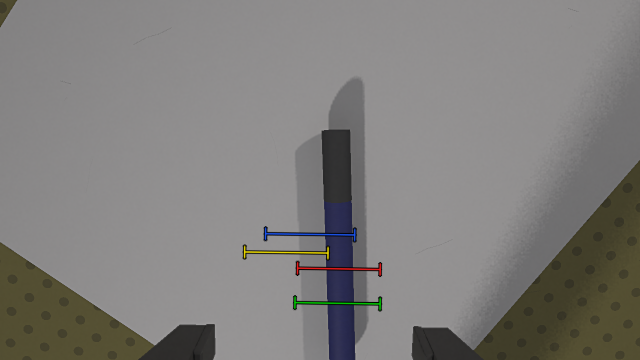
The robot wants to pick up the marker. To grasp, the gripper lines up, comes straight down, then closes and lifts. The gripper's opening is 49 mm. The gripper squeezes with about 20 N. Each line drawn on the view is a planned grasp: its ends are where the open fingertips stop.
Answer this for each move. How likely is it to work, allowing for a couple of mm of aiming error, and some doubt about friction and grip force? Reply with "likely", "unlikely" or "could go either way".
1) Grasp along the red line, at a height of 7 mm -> likely
